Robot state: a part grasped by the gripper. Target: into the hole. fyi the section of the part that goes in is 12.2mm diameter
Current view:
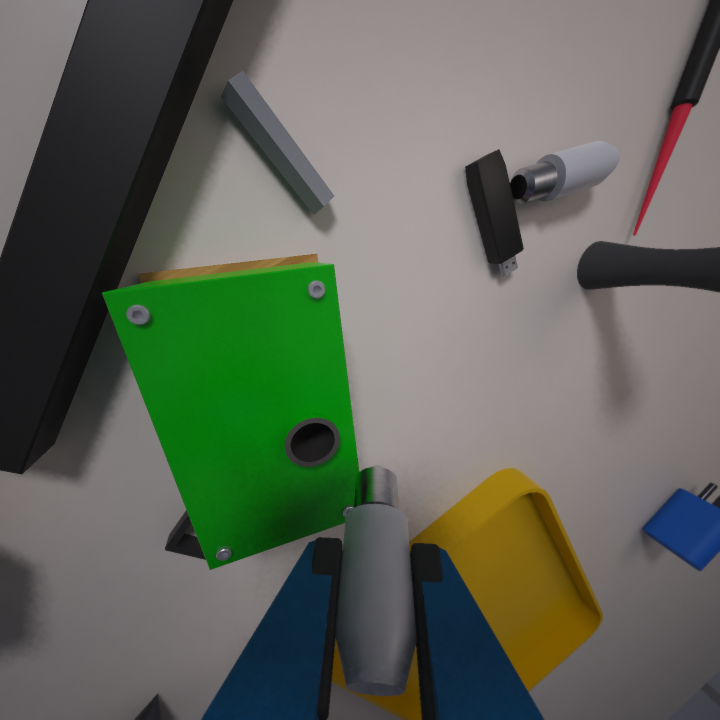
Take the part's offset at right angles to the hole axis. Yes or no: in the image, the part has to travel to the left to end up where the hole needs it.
Yes

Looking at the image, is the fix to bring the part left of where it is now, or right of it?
The fix is to bring it left.

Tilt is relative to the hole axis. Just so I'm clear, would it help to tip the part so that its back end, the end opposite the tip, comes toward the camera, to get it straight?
Yes

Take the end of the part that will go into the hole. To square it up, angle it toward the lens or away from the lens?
Away from the lens

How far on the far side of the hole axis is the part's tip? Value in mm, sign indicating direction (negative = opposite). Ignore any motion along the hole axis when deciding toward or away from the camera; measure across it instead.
+18

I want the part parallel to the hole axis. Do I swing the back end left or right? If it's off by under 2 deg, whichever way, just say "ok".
Right

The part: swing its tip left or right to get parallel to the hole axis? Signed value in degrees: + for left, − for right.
+25

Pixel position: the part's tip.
(376, 474)

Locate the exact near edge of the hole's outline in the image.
(304, 425)

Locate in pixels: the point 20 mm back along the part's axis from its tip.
(376, 545)

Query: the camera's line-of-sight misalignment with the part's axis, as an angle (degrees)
55

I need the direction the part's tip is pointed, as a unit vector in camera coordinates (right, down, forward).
[0.06, -0.56, 0.82]

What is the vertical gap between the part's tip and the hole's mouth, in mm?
4

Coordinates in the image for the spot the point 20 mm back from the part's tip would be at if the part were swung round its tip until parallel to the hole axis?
(406, 527)

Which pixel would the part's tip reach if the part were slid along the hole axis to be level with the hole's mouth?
(371, 466)
